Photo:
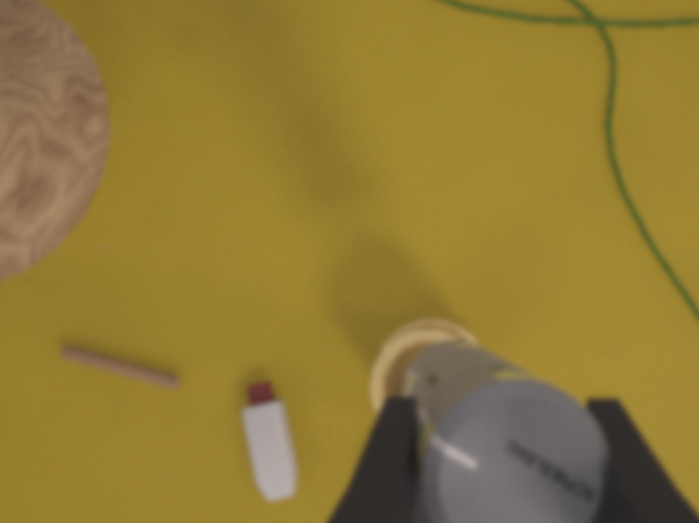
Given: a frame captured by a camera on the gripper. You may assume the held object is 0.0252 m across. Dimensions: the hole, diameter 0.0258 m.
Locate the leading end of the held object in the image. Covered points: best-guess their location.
(453, 389)
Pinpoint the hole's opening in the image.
(427, 386)
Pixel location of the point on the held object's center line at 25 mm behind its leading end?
(465, 405)
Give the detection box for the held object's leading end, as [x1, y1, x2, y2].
[411, 347, 494, 431]
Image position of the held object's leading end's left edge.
(411, 389)
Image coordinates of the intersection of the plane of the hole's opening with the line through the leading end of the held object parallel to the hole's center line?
(454, 376)
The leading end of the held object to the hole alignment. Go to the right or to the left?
Left
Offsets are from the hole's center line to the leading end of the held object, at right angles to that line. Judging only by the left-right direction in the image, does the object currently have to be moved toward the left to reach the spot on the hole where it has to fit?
Yes
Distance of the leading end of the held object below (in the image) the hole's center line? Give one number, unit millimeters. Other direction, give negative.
-3.0
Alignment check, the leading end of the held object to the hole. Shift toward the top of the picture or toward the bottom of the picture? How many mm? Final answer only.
3.0 mm down
